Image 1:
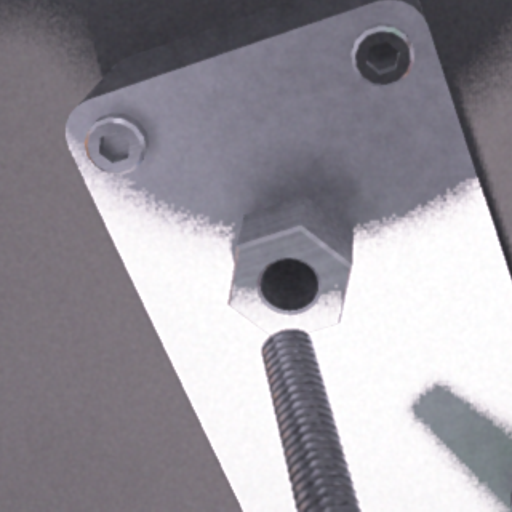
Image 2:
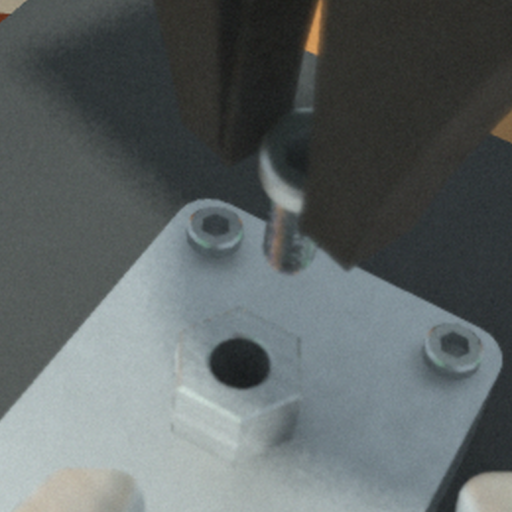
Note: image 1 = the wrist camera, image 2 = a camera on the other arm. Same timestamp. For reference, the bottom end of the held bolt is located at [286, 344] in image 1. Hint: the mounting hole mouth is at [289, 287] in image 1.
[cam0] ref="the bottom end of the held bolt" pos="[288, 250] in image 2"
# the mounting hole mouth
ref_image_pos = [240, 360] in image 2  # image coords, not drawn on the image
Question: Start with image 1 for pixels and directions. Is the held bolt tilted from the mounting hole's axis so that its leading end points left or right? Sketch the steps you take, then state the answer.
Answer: Leading end at [286, 344]
10 mm back along its center line: [310, 439]
If it were straight, that would be at [277, 415]
The difference has a component of 36.0 px right
At about 12.43 px/mm, that's 36.0 / 12.43 = 2.9 mm
Its rear end leans asin(2.9 / 10) = 17° that way, so its leading end points left
Answer: left
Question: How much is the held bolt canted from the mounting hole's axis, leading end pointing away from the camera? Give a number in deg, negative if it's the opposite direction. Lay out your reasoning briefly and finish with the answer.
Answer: Leading end at [286, 344]
10 mm back along its center line: [310, 439]
If it were straight, that would be at [277, 415]
The difference has a component of 27.6 px farther from the camera
At about 10.36 px/mm, that's 27.6 / 10.36 = 2.7 mm
Its rear end leans asin(2.7 / 10) = 16° that way, so its leading end points closer to the camera
Answer: -16
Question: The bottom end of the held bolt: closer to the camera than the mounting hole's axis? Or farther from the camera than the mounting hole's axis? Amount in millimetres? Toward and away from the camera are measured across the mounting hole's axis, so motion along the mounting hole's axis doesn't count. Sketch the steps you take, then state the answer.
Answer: Image 1: leading end at [286, 344], mounting hole at [289, 287]
Image 2: leading end at [288, 250], mounting hole at [240, 360]
Let g be the gap along the axis, d the offset away from image 1's camera, and s the offset to the right in image 1
s ≈ 0.4 mm
In image 1 it looks 5.1 mm out along the axis: 0.49 g + 0.87 d = 5.1
In image 2 it looks 10.9 mm out along the axis: 0.59 g - 0.54 d - 0.6 s = 10.9
Solving: g = 16.0 mm, d = -3.1 mm
Answer: closer, 3.1 mm
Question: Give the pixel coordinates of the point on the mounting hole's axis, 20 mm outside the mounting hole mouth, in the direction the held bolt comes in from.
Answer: [274, 401]
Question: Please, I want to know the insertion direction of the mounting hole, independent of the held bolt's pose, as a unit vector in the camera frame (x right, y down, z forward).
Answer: [0.00, -0.33, 0.94]
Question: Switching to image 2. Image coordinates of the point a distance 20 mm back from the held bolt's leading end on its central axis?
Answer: [305, 175]
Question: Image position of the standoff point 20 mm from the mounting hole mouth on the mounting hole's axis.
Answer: [263, 231]
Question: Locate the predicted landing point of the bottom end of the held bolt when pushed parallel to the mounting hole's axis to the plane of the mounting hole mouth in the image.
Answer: [268, 351]
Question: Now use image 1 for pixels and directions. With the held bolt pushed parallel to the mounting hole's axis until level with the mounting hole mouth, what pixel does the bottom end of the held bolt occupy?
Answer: [296, 261]
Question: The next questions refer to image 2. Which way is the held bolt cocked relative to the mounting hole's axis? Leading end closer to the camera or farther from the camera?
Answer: farther
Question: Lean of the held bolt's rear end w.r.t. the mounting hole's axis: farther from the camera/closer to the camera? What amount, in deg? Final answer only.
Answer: closer, 23°
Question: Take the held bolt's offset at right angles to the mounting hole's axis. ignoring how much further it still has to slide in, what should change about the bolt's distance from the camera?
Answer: make it closer
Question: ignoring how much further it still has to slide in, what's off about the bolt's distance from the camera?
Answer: it's too far
